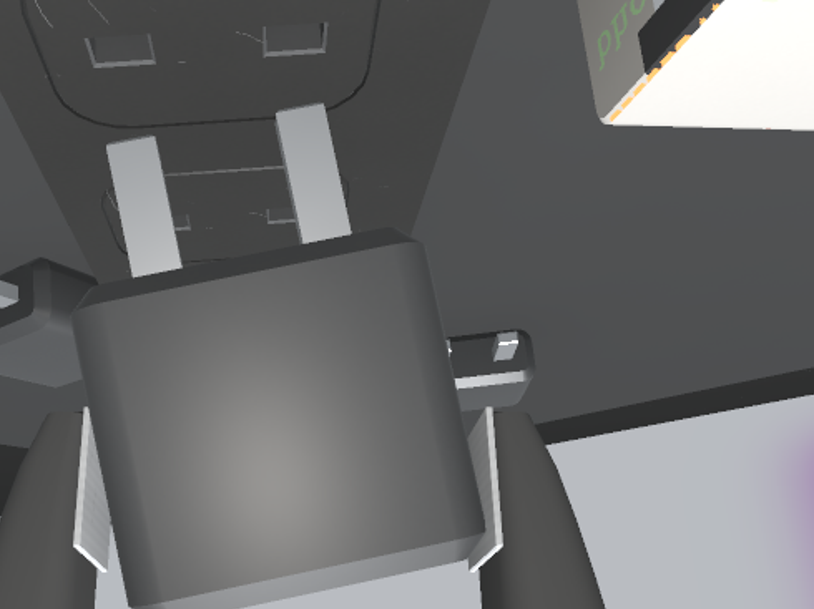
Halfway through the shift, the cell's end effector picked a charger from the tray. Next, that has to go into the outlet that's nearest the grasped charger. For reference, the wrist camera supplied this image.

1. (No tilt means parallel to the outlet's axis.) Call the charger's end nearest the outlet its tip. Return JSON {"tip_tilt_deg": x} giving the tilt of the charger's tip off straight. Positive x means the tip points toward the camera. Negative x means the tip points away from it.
{"tip_tilt_deg": 9}

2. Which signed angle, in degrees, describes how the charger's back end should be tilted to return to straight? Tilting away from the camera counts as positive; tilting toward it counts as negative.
-9°

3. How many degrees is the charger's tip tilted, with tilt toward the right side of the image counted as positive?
-7°

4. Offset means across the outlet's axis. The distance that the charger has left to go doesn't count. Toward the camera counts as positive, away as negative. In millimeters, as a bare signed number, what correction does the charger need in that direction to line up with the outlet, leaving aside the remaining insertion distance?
5

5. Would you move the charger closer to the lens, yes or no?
Yes

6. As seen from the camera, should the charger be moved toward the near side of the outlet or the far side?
near
